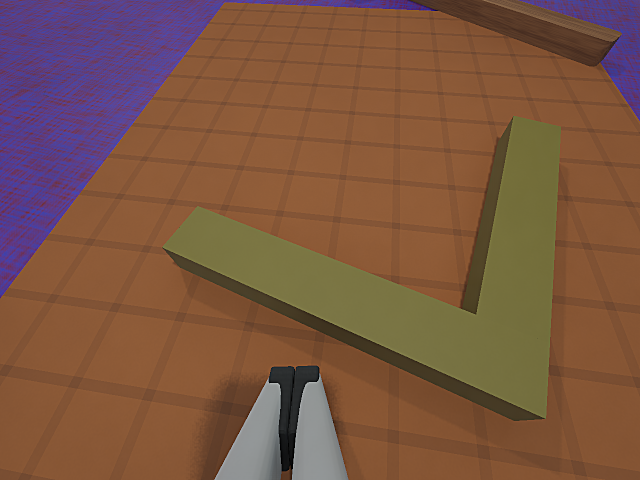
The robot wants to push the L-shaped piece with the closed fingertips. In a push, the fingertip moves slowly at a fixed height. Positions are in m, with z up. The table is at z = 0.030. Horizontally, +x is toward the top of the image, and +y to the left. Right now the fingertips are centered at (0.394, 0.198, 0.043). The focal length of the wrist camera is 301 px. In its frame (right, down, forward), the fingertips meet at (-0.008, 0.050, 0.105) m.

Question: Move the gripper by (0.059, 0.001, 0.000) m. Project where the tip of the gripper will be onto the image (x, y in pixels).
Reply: (299, 240)

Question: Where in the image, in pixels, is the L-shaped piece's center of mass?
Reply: (426, 256)

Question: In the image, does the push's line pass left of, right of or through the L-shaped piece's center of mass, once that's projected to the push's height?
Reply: Left of it

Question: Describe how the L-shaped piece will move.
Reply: It slides, and turns clockwise by about 20° (seen from above).
